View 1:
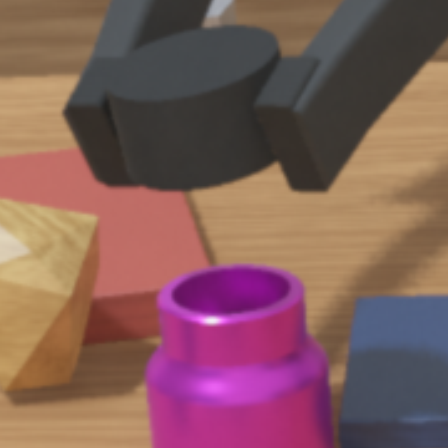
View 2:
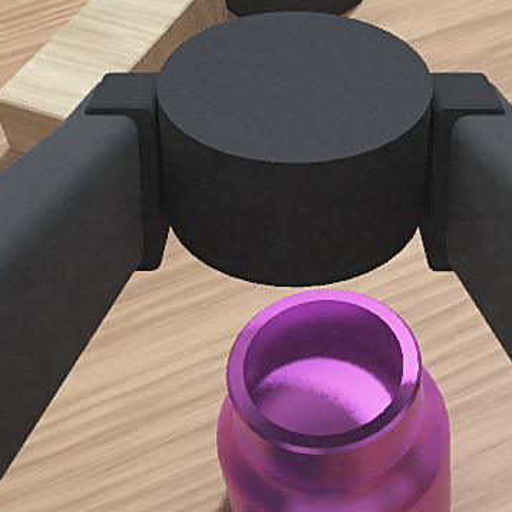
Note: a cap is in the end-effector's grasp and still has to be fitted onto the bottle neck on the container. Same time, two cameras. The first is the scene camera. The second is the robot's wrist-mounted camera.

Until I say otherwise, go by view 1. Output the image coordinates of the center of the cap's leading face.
(213, 152)

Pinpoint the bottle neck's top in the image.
(230, 290)

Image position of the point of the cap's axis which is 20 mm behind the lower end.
(192, 69)

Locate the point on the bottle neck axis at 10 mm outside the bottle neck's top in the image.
(227, 249)

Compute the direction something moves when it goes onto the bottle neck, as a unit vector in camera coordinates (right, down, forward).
[0.09, 0.90, 0.43]

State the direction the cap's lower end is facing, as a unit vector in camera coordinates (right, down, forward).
[0.24, 0.85, 0.46]

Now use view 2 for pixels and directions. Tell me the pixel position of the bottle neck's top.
(322, 363)

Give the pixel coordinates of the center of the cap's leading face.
(294, 199)

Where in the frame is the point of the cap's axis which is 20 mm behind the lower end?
(294, 89)

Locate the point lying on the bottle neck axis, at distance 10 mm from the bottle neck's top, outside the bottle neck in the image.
(317, 327)

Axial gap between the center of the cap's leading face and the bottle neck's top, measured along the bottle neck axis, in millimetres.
34.8 mm

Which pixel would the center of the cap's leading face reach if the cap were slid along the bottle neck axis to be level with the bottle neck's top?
(314, 339)

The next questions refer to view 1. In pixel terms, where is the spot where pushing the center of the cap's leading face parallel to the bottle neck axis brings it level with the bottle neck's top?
(224, 299)

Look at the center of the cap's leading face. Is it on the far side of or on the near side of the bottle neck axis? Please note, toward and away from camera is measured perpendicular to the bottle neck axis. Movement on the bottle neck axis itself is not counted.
Near side

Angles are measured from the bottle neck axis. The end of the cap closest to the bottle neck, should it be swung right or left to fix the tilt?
It should be swung left.

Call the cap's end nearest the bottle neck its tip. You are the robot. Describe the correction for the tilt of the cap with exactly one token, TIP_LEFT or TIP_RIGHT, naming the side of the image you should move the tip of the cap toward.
TIP_LEFT

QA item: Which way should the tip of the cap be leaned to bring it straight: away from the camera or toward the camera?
The tip should be leaned 3° toward the camera.

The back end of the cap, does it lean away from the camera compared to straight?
No
